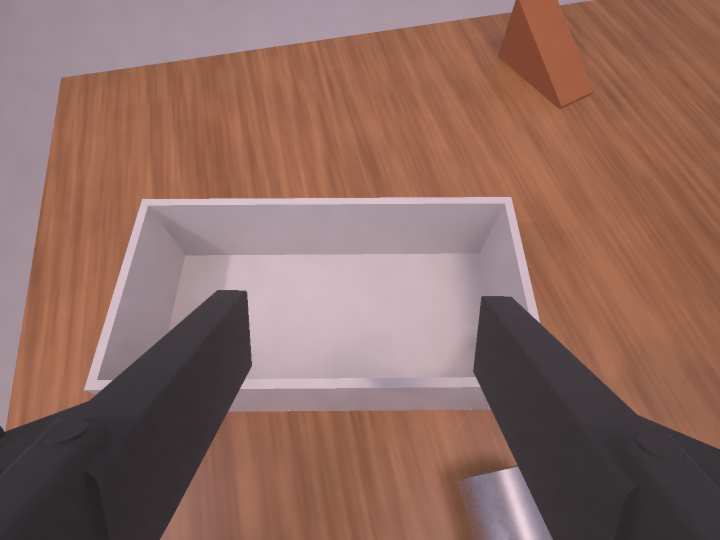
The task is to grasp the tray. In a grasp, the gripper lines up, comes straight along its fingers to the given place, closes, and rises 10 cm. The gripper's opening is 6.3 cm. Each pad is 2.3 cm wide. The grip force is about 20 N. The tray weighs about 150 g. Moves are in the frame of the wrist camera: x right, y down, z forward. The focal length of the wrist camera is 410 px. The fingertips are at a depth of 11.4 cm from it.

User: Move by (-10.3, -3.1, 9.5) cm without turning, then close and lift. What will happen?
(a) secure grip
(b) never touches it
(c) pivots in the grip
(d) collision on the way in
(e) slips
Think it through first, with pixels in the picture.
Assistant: Open fingertips: (97, 241) and (220, 244)
Their height above the table: 4.4 cm
Way in: clear.
The fingers overlap it by 2.2 cm from their tips.
Width at the pads: 0.3 cm
Once gripped, the pads press on it head-on.
Weight: about 150 g
Center of mass: (328, 310)
The pads can hold that.
Answer: a
